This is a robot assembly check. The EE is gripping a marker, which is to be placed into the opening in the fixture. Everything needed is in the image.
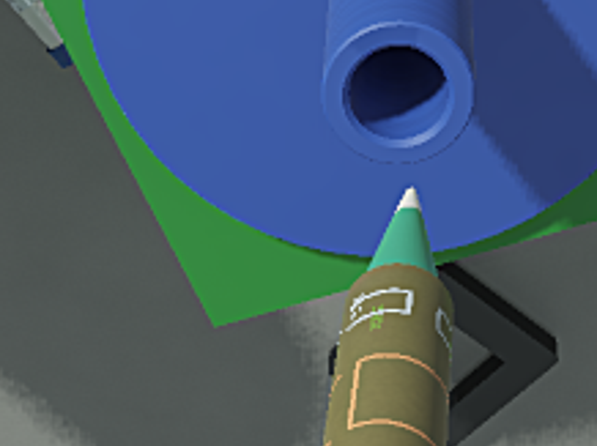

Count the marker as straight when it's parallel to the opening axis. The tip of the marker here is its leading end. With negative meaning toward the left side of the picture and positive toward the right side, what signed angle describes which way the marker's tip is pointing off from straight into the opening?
+3°
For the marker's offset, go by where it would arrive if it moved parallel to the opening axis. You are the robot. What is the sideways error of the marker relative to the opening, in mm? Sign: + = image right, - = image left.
+2 mm
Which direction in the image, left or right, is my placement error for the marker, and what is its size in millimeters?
Right, 2 mm
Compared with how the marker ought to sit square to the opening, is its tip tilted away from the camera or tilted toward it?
Away from the camera
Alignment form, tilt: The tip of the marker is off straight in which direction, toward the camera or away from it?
The tip is off straight by 7° away from the camera.
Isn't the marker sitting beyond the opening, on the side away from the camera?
Yes
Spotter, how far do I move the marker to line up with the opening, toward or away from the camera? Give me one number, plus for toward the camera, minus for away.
+5 mm
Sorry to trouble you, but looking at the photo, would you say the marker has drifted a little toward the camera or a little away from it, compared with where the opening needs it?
away
